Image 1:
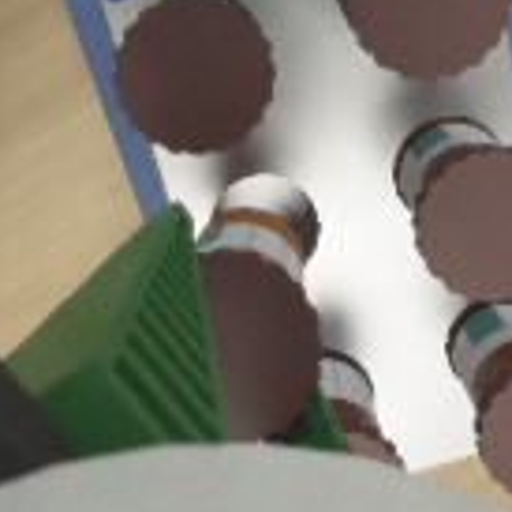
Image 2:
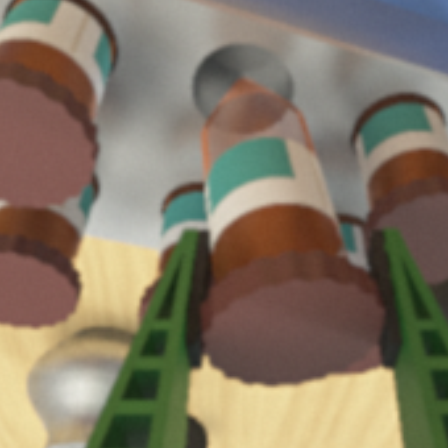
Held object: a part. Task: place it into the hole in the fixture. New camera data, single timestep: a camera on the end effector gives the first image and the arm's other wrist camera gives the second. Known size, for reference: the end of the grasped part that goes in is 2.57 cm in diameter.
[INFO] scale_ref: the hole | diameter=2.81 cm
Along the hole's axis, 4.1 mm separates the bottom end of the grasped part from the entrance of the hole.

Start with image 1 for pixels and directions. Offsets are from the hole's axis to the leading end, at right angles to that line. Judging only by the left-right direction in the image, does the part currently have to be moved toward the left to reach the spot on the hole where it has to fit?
No
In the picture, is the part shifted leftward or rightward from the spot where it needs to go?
It's shifted leftward.
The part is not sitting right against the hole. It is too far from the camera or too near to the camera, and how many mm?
Too far from the camera, by 1.3 mm.
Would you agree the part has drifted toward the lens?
No
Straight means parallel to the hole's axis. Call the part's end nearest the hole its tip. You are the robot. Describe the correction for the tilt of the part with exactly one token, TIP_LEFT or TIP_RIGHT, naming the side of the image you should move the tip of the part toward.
TIP_LEFT
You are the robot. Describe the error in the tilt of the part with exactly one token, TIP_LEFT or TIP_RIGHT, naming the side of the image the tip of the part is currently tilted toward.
TIP_RIGHT
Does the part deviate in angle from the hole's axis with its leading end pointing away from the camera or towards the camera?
Away
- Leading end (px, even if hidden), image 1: (252, 240)
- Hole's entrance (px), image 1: (264, 230)
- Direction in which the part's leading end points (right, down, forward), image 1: [0.08, -0.12, 0.99]
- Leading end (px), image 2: (244, 88)
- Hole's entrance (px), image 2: (242, 91)
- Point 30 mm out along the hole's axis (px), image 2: (242, 159)
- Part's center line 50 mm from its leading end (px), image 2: (270, 217)
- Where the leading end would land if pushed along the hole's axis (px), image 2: (244, 80)
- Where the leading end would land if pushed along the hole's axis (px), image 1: (252, 235)
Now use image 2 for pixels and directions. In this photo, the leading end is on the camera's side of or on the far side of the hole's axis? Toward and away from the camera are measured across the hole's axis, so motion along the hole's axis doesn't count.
Camera's side
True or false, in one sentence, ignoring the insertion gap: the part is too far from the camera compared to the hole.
False, it is not too far from the camera.
